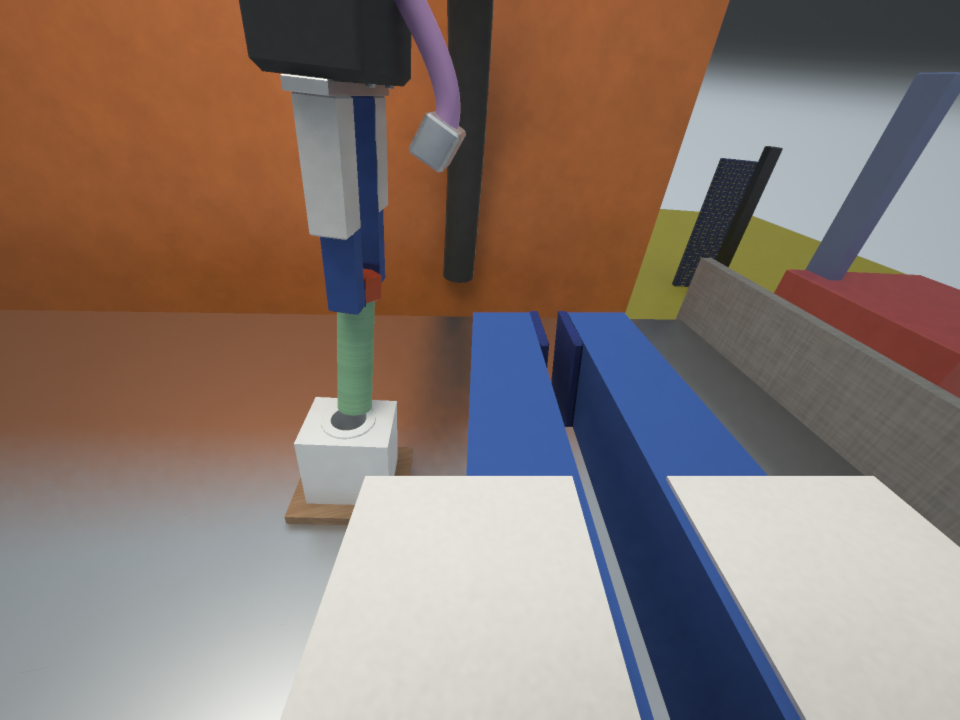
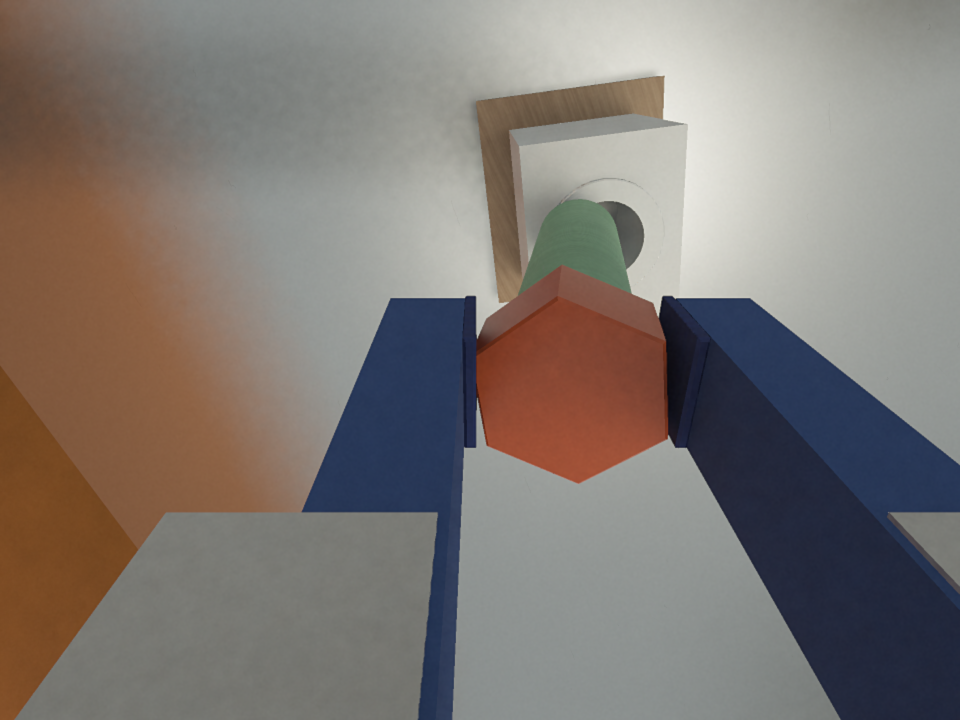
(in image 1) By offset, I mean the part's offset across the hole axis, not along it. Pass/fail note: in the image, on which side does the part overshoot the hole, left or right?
Right

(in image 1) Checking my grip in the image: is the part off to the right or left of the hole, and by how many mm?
Right, 5 mm

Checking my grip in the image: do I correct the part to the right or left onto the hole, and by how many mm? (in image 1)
Left, 5 mm

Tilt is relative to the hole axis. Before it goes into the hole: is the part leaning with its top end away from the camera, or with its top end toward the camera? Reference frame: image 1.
away

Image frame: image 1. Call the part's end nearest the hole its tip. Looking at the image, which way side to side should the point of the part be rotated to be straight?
Right

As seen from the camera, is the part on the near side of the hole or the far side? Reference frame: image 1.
far

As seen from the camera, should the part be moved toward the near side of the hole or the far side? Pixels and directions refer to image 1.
near

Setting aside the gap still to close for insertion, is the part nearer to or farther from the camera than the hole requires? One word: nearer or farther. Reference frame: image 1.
farther
